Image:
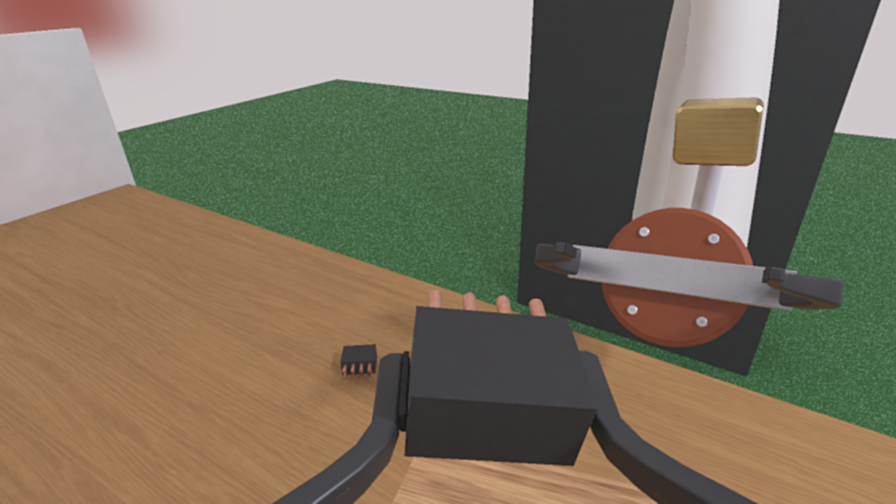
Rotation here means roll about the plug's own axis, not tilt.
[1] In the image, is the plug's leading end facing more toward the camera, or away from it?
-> Away
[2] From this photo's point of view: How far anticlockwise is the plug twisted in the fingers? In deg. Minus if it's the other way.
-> -7
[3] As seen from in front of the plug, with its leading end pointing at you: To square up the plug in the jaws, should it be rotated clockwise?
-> Yes
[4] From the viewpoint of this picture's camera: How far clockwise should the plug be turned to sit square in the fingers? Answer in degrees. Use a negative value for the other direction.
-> -7
